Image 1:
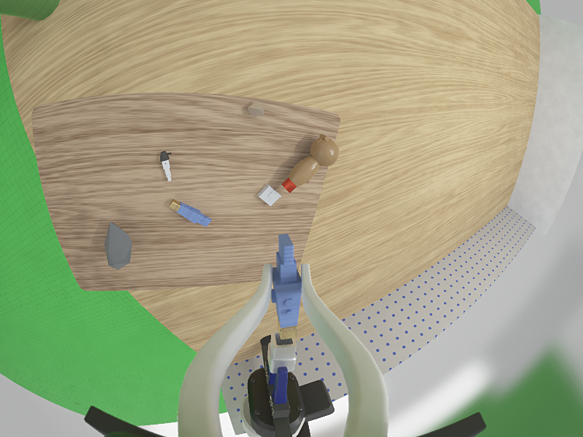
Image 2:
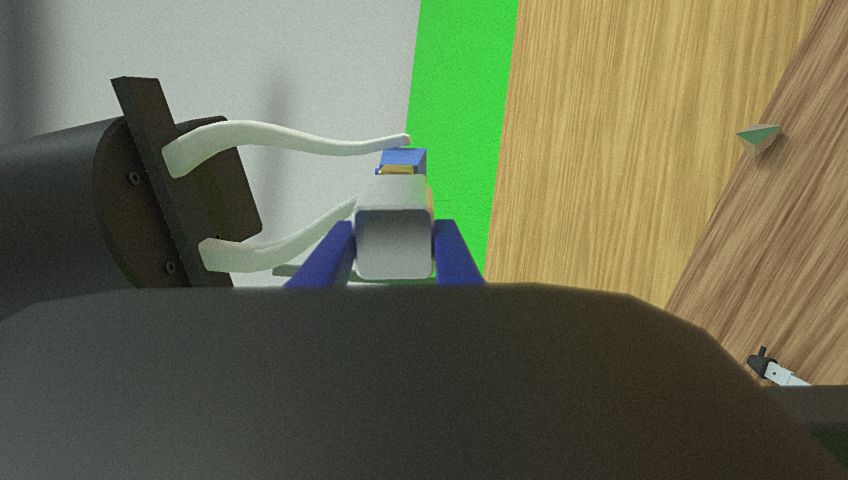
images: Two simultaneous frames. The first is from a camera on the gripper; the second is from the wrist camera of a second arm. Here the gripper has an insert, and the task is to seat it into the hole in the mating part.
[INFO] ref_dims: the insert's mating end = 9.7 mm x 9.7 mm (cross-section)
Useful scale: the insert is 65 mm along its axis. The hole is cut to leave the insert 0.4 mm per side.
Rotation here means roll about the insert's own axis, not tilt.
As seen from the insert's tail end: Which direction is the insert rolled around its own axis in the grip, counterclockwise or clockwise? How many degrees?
12 deg counterclockwise

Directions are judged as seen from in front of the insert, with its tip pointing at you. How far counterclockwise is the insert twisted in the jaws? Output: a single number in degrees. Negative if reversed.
-12

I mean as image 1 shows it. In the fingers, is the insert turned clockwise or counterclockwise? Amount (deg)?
12 deg counterclockwise

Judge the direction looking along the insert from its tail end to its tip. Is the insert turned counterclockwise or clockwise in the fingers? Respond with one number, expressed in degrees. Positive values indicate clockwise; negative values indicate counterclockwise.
-12
